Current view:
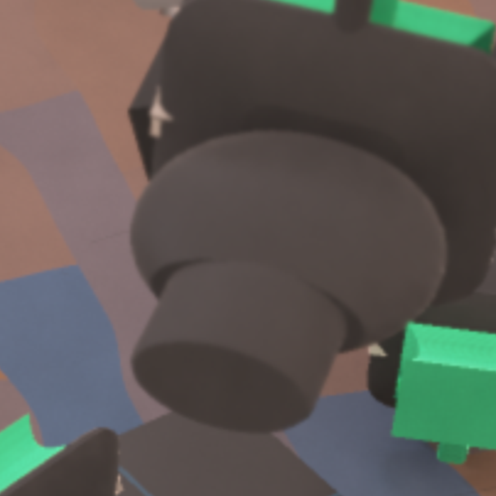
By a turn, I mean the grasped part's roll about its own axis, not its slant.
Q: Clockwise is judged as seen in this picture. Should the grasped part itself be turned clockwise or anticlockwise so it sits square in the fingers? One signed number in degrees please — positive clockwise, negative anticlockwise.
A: -20
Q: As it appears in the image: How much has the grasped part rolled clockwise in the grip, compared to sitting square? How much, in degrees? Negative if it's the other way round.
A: 20
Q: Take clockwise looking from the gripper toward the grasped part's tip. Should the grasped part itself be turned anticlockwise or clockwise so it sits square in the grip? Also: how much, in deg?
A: Clockwise, 20°
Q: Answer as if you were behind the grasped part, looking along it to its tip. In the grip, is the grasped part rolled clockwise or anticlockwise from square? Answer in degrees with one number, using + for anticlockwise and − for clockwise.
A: 20
